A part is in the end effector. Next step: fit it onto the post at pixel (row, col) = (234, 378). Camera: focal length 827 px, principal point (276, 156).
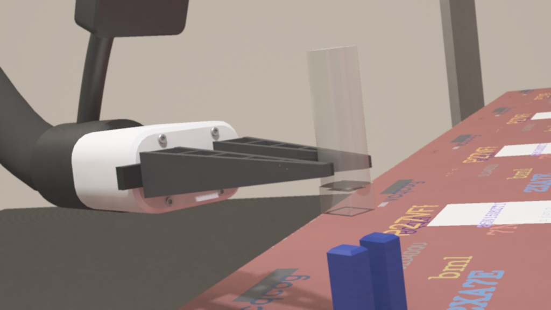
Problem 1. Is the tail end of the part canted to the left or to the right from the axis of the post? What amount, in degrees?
1° right
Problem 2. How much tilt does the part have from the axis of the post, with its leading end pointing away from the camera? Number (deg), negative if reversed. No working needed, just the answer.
0
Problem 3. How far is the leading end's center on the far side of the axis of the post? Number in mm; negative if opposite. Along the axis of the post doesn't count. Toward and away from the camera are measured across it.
11.9
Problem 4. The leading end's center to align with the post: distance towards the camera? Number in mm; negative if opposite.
11.9
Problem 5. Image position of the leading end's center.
(348, 211)
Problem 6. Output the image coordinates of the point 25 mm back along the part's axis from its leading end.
(342, 154)
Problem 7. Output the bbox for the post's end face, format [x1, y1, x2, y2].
[363, 231, 394, 238]
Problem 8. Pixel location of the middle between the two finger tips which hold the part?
(348, 166)
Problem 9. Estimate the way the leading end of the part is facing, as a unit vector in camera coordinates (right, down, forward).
[0.12, 0.99, 0.13]
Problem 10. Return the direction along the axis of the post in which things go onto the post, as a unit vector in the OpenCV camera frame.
[0.13, 0.98, 0.13]
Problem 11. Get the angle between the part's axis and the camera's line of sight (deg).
78
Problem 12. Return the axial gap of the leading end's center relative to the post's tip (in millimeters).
8.8
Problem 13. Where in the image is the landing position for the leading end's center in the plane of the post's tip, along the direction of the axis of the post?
(351, 231)
